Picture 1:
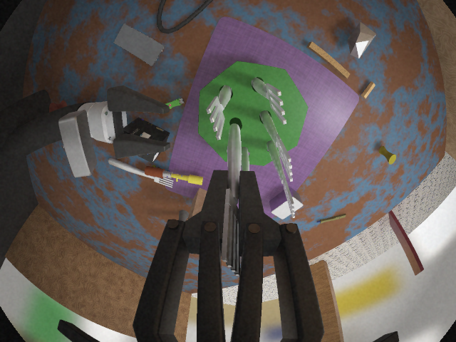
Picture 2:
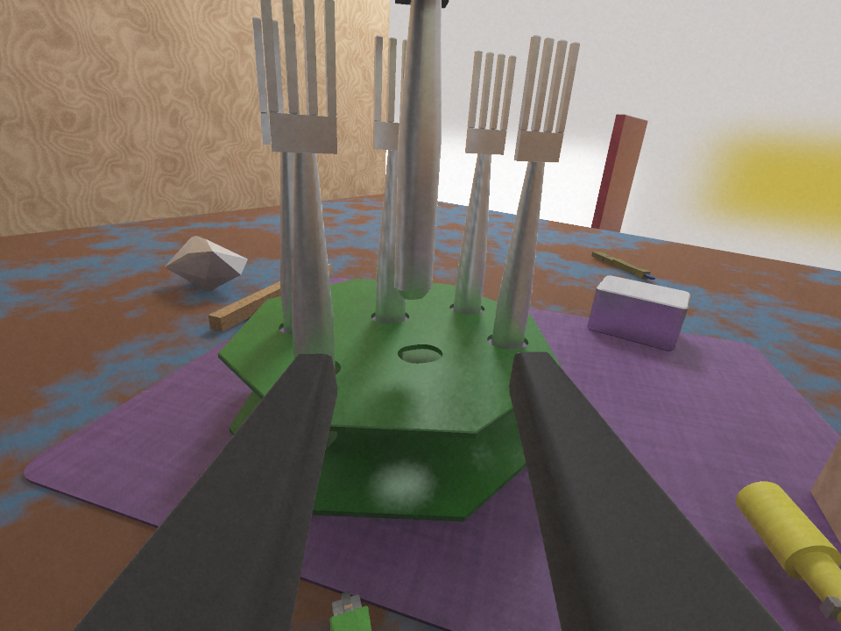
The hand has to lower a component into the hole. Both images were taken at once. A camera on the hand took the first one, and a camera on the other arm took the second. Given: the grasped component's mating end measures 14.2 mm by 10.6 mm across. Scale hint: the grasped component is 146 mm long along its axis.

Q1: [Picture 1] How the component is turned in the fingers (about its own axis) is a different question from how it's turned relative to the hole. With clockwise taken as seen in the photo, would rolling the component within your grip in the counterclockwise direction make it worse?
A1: Yes

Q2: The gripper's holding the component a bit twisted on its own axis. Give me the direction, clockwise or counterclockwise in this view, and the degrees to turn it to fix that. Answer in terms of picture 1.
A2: Clockwise, 18°

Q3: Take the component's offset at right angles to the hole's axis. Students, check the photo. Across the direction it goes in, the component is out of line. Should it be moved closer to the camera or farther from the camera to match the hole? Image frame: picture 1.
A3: Farther

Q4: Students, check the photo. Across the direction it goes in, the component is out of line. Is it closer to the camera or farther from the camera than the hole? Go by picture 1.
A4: Closer
